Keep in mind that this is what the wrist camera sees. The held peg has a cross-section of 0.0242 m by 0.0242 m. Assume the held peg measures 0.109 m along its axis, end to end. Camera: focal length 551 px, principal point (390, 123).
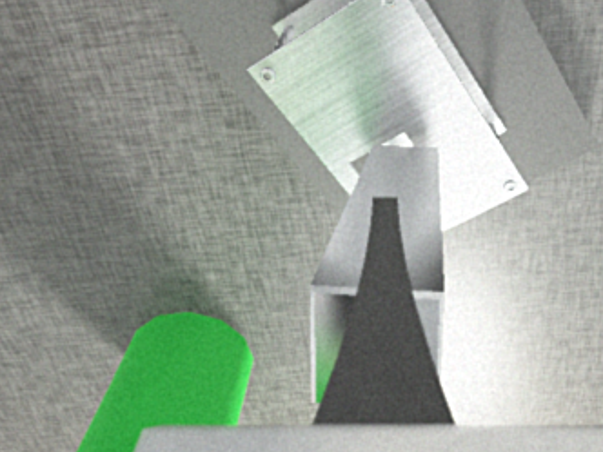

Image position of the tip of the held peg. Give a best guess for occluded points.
(405, 176)
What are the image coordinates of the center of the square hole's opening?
(393, 171)
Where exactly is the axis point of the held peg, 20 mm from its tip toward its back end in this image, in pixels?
(402, 193)
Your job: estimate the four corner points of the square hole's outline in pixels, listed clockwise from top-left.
(348, 163), (403, 132), (437, 179), (383, 207)
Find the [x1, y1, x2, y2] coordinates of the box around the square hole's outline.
[348, 132, 437, 207]
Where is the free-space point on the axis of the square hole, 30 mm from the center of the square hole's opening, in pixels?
(394, 219)
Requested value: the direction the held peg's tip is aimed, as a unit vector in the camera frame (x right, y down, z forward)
[0.07, -0.20, 0.98]
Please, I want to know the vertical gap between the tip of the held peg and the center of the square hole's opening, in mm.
7.4 mm
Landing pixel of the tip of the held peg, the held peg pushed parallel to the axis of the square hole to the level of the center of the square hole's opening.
(404, 166)
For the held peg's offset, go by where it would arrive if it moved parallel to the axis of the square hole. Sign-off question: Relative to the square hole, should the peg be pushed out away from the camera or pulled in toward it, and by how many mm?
Out away from the camera, 2.3 mm
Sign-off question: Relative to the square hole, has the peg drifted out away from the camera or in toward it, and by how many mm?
In toward the camera, 2.3 mm
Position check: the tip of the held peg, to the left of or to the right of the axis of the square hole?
right
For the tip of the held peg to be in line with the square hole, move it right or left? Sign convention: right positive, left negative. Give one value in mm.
-4.4
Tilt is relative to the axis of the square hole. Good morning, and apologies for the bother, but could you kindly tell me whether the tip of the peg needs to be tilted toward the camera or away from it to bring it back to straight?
Toward
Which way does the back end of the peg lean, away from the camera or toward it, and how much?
Toward the camera, 17 degrees.
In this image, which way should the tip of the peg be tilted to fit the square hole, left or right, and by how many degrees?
Left, 4 degrees
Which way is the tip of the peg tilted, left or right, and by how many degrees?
Right, 4 degrees
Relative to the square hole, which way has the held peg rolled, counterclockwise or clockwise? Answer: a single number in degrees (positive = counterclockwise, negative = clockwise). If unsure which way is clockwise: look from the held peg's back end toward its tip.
-33
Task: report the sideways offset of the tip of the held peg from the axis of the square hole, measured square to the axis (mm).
5.0 mm
